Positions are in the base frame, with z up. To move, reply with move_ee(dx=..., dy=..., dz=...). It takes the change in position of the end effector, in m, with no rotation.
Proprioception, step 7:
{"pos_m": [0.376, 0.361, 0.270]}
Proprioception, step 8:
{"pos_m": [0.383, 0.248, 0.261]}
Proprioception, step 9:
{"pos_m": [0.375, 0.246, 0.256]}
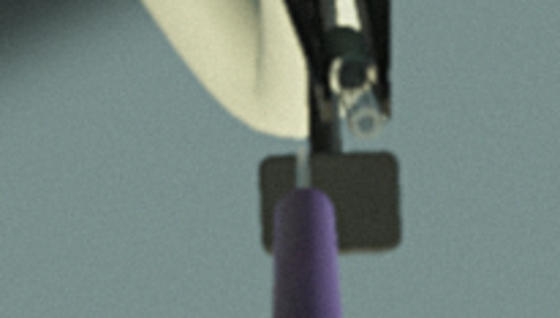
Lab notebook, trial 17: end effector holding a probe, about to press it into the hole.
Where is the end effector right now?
[0.375, 0.246, 0.256]
